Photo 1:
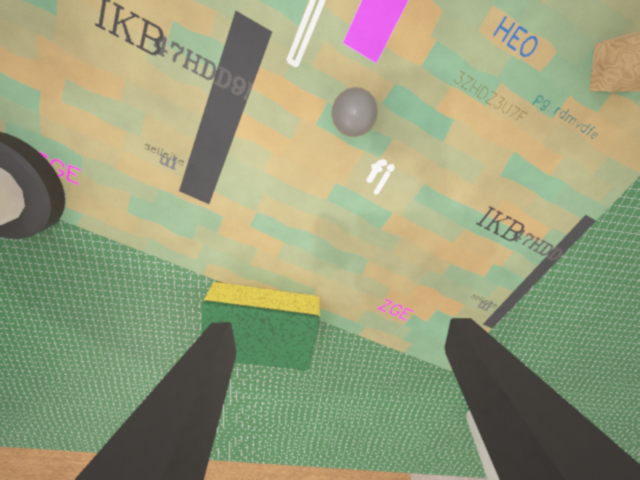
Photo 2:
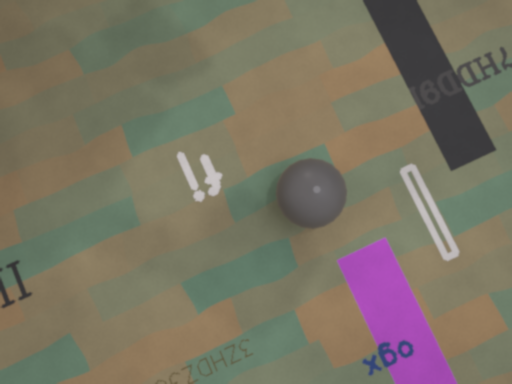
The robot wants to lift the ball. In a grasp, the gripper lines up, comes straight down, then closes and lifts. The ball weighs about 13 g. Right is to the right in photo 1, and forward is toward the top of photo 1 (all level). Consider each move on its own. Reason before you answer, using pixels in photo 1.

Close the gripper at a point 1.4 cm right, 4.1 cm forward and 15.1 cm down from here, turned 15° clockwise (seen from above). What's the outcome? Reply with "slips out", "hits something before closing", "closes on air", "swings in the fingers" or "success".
Open fingertips: (300, 122) and (393, 147)
Their height above the table: 4.0 cm
Way in: clear.
Between the pads: nothing. They close 0.7 cm short of it.
Answer: closes on air

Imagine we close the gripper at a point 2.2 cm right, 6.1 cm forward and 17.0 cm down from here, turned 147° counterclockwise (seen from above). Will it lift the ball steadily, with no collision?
Open fingertips: (317, 75) and (393, 129)
Their height above the table: 2.0 cm
Way in: clear.
The fingers overlap it by 1.4 cm from their tips.
Width at the pads: 3.3 cm
Once gripped, the pads press on it about 15° from head-on.
Weight: about 13 g
Center of mass: (354, 112), 0.6 cm horizontally from the middle of where it's gripped
The pads can hold that.
Answer: Yes.
